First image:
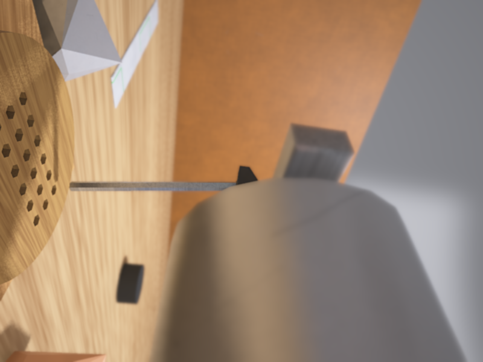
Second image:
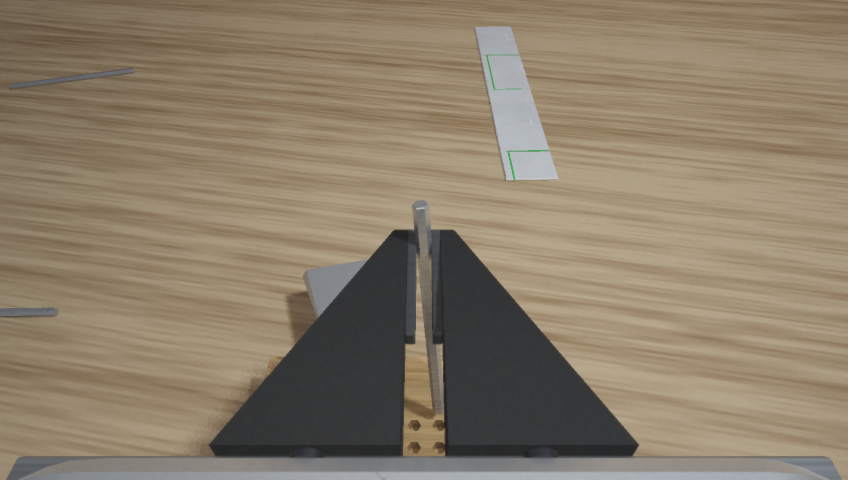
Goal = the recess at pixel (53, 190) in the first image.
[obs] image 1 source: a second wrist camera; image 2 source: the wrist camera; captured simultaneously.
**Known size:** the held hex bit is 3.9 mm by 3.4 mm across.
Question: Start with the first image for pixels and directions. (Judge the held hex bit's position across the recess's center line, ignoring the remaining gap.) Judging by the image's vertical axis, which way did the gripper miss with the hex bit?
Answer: Up
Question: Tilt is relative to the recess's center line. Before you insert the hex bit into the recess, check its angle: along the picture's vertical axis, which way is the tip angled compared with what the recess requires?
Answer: Down
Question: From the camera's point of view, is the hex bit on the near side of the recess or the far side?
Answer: The far side.
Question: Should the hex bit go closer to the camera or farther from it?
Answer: Closer
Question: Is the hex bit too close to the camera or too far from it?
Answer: Too far
